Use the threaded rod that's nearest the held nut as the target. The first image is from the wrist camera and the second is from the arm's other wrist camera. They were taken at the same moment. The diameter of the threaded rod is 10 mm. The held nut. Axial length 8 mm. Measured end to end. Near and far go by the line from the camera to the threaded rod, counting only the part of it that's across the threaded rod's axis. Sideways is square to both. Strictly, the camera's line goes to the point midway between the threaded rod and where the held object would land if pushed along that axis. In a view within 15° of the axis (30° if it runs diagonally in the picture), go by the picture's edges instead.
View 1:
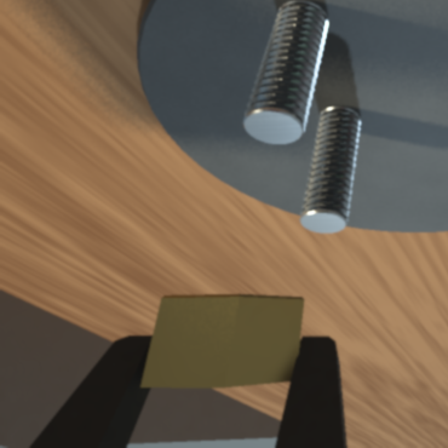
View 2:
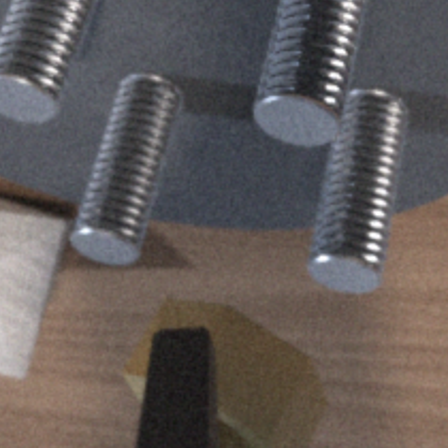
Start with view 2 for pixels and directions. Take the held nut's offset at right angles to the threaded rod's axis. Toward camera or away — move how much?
1 mm toward the camera.
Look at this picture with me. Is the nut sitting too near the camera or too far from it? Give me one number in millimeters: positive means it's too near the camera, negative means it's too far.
-1 mm
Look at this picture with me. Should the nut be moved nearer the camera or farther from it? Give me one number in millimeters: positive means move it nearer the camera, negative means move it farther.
+1 mm
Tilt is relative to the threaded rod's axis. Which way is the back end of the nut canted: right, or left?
It's canted left.
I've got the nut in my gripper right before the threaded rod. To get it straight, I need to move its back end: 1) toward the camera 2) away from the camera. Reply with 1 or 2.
1
